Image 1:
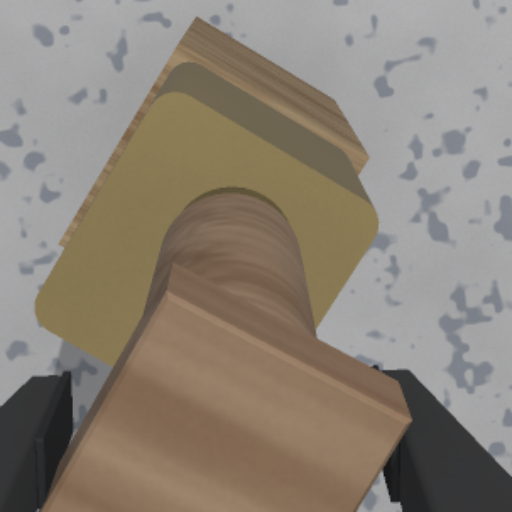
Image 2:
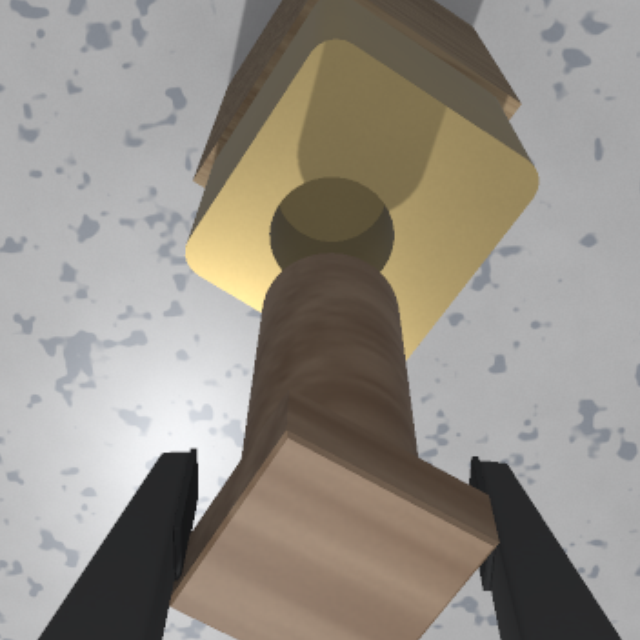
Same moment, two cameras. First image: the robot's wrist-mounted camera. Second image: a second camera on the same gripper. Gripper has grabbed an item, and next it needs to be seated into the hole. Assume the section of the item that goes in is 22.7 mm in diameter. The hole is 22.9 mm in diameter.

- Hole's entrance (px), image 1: (231,247)
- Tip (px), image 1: (230,262)
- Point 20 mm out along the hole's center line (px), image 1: (230,282)
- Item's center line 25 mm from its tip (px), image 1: (228,318)
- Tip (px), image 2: (330,316)
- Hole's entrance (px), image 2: (331,236)
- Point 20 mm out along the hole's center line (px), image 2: (331,279)
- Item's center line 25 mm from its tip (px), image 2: (330,390)
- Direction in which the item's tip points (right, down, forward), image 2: [0.03, -0.40, 0.92]
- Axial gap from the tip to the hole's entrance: 24.2 mm
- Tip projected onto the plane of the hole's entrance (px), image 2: (330,260)
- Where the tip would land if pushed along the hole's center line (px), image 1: (231,222)

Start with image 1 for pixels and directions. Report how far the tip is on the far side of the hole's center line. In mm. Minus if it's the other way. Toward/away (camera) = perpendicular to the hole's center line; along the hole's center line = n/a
-4.8

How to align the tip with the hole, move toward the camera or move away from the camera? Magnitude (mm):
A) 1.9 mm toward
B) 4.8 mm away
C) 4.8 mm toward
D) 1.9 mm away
B
